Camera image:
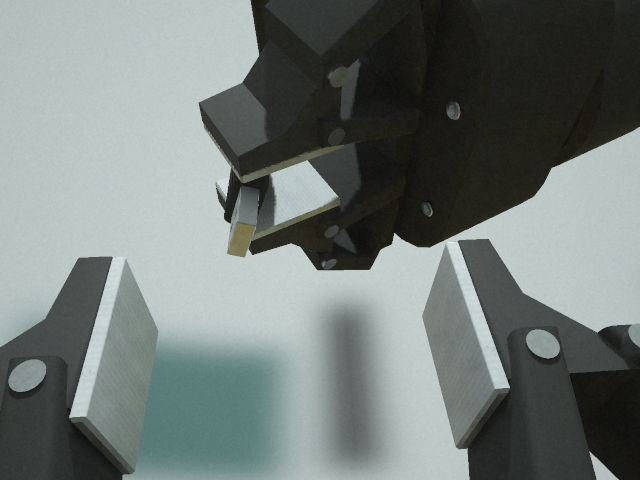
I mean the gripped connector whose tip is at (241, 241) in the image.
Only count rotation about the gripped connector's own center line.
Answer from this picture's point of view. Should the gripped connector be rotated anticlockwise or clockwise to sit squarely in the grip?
Anticlockwise

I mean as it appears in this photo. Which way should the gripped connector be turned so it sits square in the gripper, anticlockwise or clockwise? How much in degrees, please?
18.2 degrees anticlockwise
